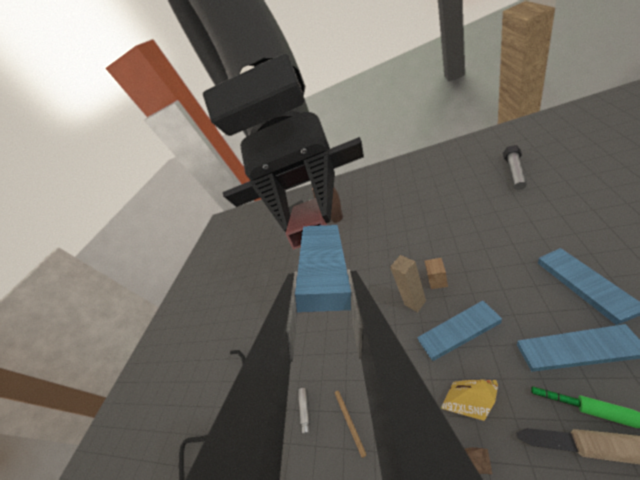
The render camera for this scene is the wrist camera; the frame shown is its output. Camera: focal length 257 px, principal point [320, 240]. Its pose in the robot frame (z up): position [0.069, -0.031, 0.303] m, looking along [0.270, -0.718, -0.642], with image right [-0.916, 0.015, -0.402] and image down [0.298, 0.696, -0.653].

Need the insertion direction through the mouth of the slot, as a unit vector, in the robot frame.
[0.14, -0.94, -0.31]
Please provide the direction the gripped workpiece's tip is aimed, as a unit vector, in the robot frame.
[0.14, -0.94, -0.31]
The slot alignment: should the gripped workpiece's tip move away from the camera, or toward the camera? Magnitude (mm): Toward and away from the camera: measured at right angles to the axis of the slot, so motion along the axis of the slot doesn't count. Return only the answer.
away, 3.2 mm
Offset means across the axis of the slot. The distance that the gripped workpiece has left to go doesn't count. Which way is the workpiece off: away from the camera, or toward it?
toward
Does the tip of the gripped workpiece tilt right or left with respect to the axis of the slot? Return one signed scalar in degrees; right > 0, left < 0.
0
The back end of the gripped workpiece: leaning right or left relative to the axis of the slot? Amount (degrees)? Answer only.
0°
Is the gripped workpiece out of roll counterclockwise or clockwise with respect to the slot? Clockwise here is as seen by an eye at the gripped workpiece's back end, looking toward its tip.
clockwise
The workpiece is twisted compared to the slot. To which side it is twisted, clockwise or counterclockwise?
Clockwise
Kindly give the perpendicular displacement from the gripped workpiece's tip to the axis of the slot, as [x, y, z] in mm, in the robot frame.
[10.3, 1.0, 1.6]
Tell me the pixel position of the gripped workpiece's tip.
[320, 232]
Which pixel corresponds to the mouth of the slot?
[306, 235]
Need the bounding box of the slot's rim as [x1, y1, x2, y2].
[288, 223, 325, 247]
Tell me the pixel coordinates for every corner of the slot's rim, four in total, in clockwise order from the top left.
[288, 235], [320, 223], [325, 236], [294, 247]
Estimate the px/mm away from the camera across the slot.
1.2
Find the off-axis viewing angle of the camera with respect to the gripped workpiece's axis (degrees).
23°
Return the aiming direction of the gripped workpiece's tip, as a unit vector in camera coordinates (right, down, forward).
[-0.01, -0.41, 0.91]
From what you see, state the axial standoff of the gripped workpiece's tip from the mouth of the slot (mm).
0.2 mm
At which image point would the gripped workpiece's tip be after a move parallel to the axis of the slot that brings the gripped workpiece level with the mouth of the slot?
[320, 231]
